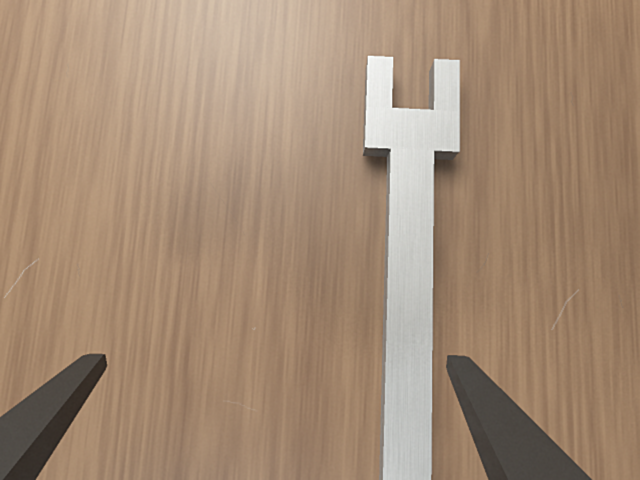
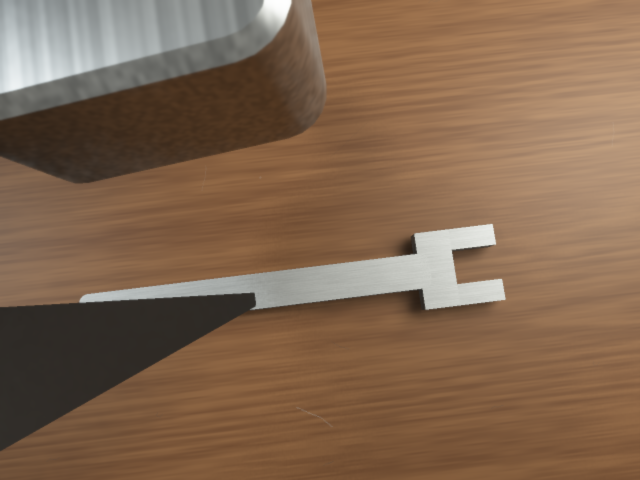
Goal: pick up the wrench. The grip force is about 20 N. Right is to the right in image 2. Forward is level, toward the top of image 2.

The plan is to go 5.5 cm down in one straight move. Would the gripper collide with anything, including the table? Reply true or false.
true
